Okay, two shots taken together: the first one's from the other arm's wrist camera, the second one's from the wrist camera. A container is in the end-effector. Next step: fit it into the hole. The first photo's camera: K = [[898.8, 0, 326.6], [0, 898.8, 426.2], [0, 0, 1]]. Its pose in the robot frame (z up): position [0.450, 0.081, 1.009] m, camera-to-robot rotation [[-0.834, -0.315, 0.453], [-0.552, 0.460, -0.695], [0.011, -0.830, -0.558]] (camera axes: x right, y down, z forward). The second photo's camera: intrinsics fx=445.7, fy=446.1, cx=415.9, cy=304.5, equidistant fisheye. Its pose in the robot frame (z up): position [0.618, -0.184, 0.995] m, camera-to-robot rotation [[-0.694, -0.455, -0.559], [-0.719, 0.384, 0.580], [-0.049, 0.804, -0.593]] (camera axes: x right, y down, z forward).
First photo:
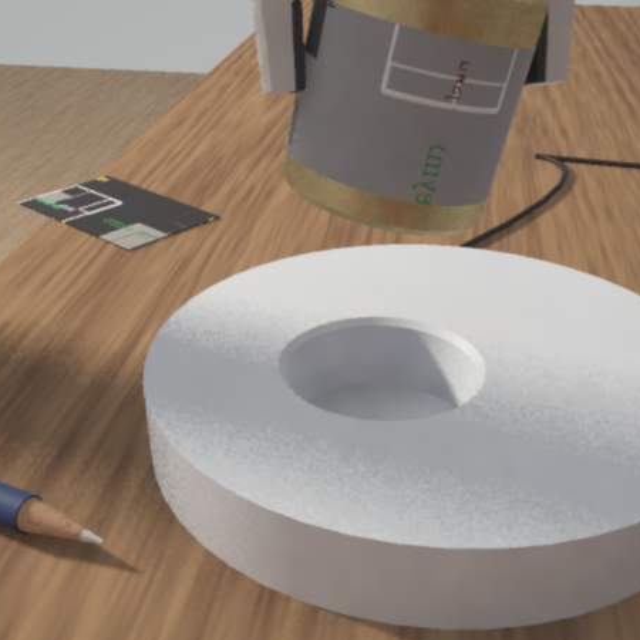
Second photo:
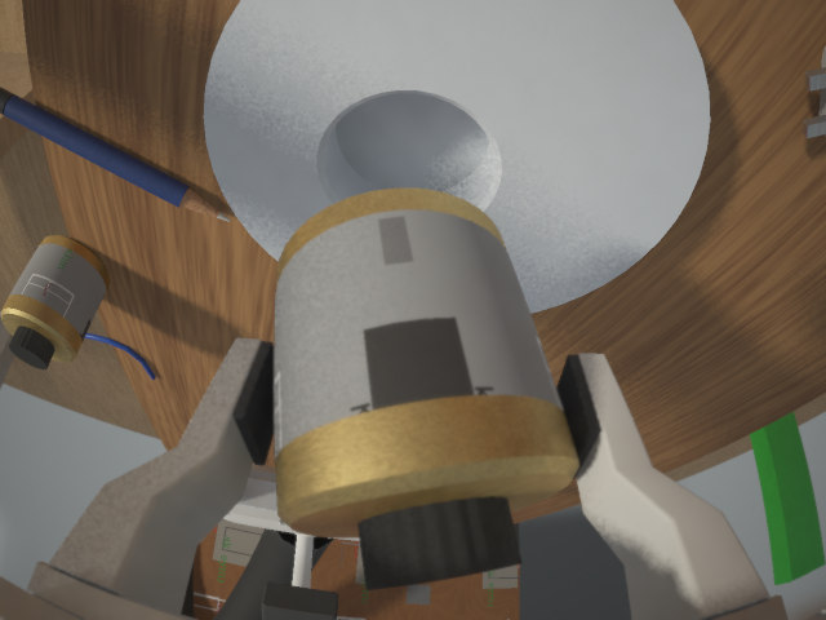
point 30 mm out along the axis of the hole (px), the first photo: (386, 267)
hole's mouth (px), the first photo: (381, 363)
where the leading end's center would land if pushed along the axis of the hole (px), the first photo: (373, 353)
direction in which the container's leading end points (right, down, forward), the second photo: [-0.16, -0.80, 0.58]
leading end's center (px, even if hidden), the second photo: (392, 271)
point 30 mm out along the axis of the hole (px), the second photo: (401, 238)
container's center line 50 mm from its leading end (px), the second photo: (427, 480)
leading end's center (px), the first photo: (380, 197)
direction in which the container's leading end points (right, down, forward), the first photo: [-0.21, 0.83, 0.52]
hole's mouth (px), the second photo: (408, 173)
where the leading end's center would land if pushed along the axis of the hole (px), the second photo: (405, 157)
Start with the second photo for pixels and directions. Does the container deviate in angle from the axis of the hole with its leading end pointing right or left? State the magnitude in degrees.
left, 11.8°
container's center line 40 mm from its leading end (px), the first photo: (420, 39)
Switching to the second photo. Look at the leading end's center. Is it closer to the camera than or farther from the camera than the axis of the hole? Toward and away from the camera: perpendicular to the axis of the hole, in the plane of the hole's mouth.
closer
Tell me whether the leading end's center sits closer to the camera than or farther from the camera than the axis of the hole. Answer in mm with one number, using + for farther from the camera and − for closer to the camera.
-6.1
